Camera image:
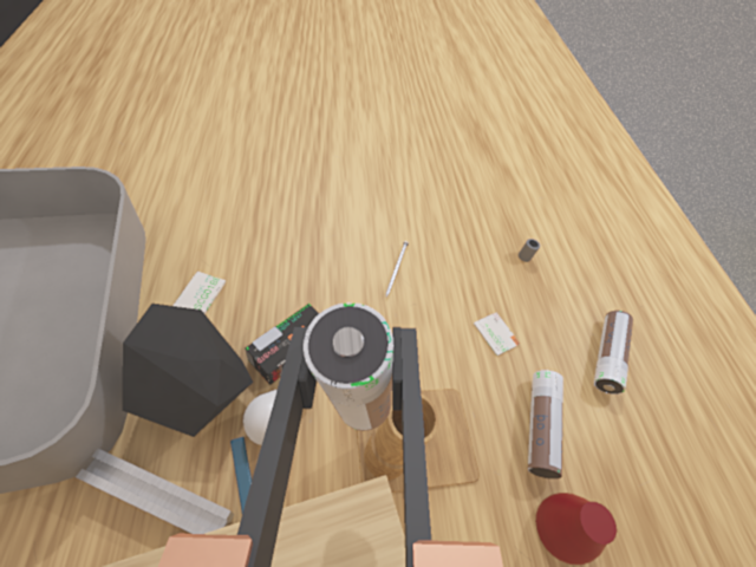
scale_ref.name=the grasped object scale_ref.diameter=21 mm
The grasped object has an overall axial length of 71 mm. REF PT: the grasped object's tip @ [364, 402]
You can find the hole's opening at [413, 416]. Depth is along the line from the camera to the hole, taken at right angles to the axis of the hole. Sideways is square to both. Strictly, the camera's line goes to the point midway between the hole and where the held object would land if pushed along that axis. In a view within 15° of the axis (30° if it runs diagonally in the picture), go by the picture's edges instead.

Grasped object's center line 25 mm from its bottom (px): [360, 387]
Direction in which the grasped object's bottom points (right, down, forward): [0.03, 0.46, 0.89]
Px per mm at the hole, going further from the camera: 2.0
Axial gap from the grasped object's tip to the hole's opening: 42 mm
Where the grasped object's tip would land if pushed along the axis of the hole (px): [353, 432]
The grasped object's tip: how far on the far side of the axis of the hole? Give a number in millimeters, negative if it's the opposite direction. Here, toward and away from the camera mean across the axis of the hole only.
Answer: -22
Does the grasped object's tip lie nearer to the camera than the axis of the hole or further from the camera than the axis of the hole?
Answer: Nearer
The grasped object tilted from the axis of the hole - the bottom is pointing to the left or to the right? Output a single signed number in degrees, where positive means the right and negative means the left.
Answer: +4.6
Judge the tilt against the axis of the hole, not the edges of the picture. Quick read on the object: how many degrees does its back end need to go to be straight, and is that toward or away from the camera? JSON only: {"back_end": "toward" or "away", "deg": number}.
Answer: {"back_end": "away", "deg": 11.8}
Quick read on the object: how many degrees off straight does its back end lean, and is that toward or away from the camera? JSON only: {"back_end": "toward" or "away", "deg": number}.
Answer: {"back_end": "toward", "deg": 11.8}
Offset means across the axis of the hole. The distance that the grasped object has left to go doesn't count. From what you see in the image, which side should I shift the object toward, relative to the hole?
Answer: The right
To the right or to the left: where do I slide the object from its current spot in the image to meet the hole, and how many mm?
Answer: To the right, 21 mm
